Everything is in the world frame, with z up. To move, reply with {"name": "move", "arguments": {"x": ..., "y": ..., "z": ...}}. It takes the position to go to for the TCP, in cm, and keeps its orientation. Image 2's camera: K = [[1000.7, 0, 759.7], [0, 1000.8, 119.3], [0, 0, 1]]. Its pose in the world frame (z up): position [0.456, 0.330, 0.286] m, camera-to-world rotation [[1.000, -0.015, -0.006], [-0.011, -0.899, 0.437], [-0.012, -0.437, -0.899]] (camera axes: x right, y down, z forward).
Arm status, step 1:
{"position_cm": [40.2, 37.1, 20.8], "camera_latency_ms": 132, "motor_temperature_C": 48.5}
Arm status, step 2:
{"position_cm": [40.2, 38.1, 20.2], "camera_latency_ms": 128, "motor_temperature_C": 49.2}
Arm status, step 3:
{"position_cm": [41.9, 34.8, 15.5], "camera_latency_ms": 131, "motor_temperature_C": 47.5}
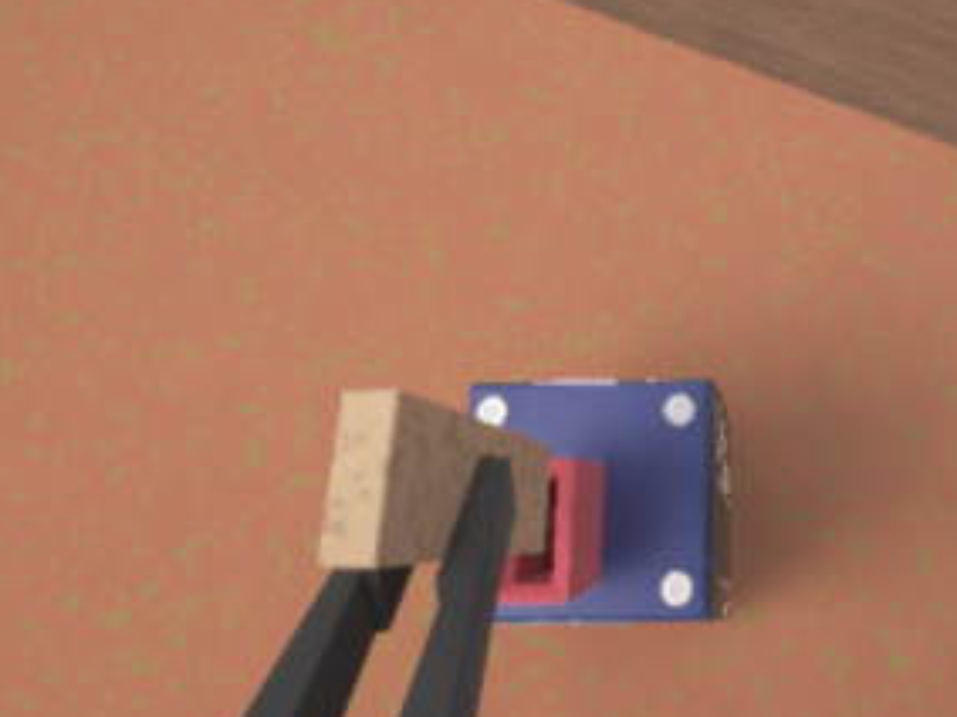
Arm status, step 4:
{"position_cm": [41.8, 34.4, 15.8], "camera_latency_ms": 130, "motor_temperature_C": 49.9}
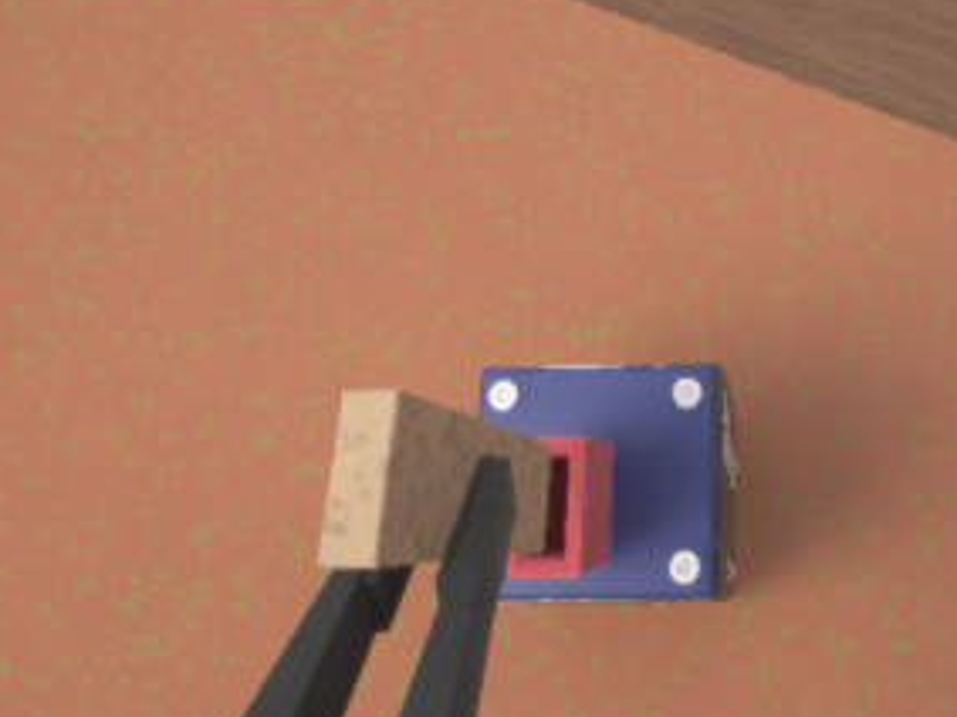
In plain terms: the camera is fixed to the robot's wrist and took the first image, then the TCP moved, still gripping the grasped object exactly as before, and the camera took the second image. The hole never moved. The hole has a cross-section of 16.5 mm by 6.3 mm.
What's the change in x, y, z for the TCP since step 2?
[1.6, -3.7, -4.4]

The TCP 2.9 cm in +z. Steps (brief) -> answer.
Now at [41.8, 34.4, 15.8]
Move by [0.0, 0.0, 2.9]
x: 41.8 + 0.0 = 41.8
y: 34.4 + 0.0 = 34.4
z: 15.8 + 2.9 = 18.7
=> {"name": "move", "arguments": {"x": 41.8, "y": 34.4, "z": 18.7}}

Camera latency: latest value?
130 ms

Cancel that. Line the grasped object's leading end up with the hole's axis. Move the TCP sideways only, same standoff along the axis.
{"name": "move", "arguments": {"x": 41.8, "y": 34.2, "z": 15.8}}
